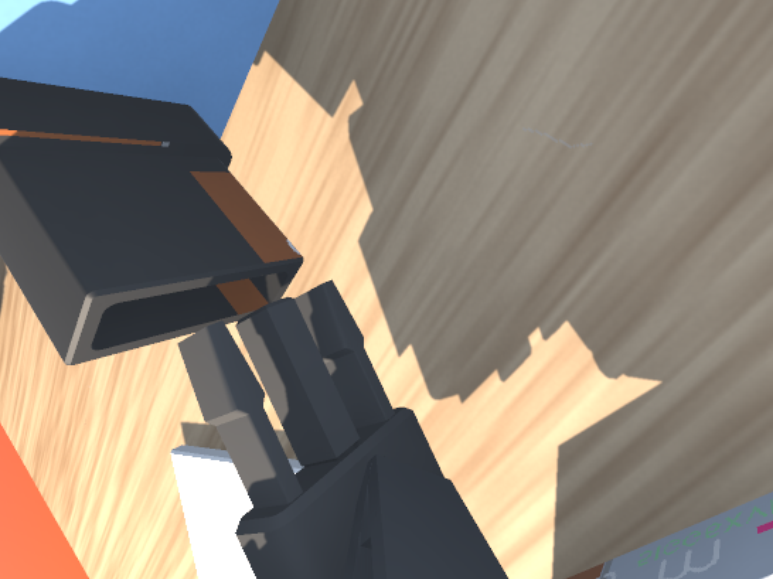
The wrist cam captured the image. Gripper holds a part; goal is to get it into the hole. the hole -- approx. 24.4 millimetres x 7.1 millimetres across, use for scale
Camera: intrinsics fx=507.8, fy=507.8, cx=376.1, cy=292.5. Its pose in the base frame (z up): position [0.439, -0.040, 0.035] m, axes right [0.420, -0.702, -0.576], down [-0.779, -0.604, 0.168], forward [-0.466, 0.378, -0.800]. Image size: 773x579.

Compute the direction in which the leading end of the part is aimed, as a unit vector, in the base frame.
[0.52, 0.85, 0.09]
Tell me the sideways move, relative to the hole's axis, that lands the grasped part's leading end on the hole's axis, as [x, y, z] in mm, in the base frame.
[-0.7, 0.1, 6.7]
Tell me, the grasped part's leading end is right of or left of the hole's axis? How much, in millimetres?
right, 5 mm
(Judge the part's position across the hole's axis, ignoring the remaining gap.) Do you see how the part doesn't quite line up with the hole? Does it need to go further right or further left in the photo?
It needs to go further left.
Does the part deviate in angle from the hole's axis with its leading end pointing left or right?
right
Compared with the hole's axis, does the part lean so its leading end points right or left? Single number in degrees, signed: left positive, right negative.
-12
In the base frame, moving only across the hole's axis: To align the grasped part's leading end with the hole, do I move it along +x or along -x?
-x
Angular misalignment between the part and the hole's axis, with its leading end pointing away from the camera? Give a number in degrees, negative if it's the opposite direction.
-21
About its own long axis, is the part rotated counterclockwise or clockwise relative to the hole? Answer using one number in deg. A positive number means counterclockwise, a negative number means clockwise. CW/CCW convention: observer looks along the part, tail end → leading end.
+1
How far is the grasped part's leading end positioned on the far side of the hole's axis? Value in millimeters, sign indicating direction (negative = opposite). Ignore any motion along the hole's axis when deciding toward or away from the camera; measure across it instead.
+4
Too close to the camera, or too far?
Too far.
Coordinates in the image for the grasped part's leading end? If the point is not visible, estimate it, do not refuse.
[262, 308]
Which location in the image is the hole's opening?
[203, 306]
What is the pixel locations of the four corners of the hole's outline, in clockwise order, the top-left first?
[105, 305], [291, 270], [269, 306], [88, 353]
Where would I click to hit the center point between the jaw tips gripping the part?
[376, 501]
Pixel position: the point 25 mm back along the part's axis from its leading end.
[348, 491]
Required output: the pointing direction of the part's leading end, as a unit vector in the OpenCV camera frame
[-0.43, -0.90, 0.01]
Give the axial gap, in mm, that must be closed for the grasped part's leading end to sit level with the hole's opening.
3 mm
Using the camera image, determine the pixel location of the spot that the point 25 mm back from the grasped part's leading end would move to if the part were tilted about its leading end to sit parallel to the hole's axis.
[392, 473]
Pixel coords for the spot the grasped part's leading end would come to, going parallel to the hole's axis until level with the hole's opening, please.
[250, 292]
